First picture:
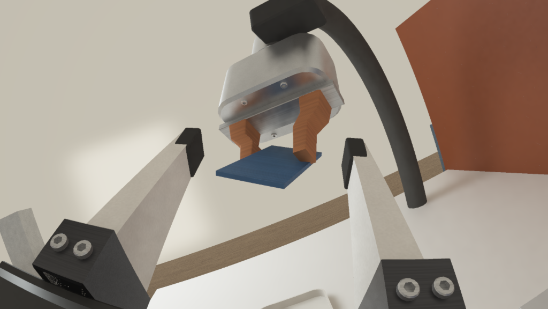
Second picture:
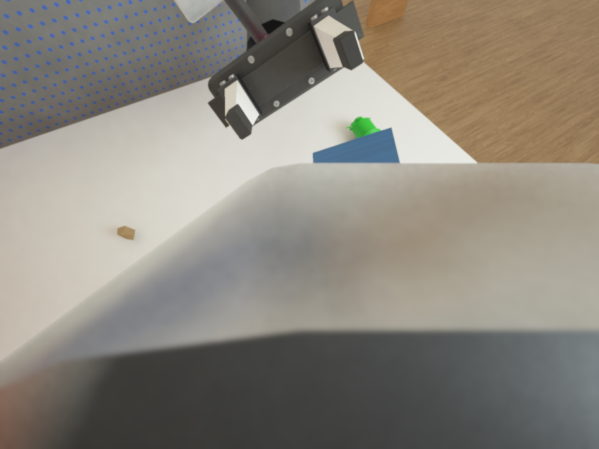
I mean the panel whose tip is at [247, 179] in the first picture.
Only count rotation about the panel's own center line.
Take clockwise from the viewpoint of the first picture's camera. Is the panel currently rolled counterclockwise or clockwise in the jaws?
clockwise
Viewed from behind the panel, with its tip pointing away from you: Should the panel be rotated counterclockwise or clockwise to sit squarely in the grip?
clockwise
